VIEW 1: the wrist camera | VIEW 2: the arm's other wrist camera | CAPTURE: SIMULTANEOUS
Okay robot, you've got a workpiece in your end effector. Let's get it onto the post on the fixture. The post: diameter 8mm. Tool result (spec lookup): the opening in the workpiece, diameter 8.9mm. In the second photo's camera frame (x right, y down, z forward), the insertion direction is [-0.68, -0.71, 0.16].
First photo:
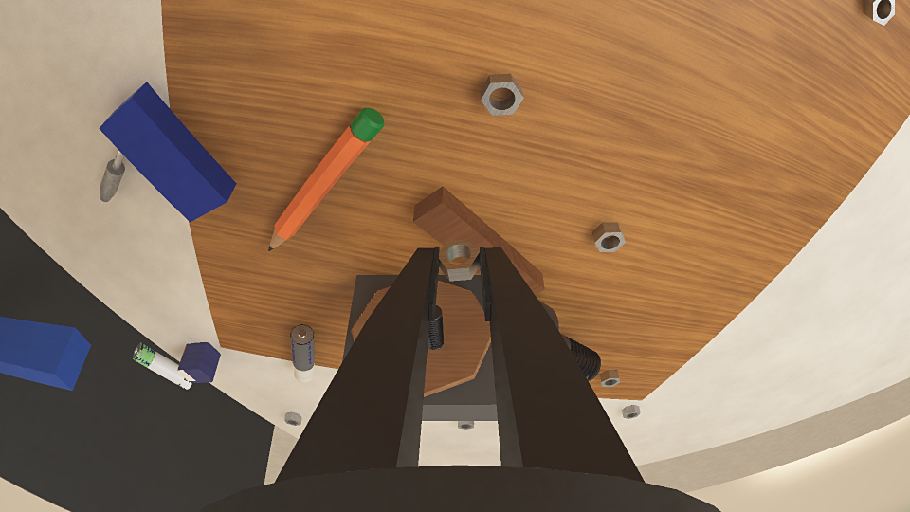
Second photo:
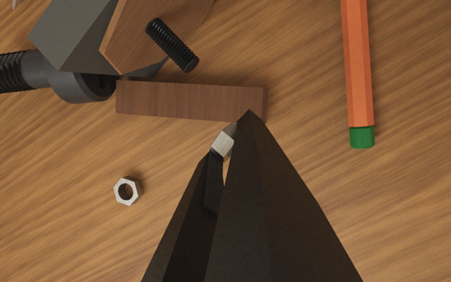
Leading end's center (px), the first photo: [460, 266]
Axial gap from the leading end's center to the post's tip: 27 mm
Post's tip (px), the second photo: [192, 66]
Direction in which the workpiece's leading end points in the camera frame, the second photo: [-0.74, -0.63, 0.23]
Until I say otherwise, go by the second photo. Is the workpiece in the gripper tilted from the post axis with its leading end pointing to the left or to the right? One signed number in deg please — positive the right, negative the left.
-6
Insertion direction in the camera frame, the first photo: [0.01, 0.67, 0.74]
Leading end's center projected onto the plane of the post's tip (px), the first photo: [460, 310]
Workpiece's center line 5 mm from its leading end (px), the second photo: [231, 144]
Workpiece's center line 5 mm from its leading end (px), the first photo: [458, 257]
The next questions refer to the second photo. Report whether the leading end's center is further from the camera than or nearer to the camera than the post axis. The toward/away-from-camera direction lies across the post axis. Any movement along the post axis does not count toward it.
Further
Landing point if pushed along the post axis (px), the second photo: [175, 87]
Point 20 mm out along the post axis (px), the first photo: [429, 280]
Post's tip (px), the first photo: [432, 312]
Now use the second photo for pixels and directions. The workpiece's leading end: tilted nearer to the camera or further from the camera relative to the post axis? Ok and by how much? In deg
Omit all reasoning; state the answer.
Further, 4°
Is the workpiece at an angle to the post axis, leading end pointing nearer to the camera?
No
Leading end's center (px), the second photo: [221, 136]
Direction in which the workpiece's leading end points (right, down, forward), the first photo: [0.13, 0.63, 0.76]
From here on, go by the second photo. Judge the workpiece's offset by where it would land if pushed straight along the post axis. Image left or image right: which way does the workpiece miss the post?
Image left
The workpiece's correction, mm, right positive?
11 mm
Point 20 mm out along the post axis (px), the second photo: [228, 102]
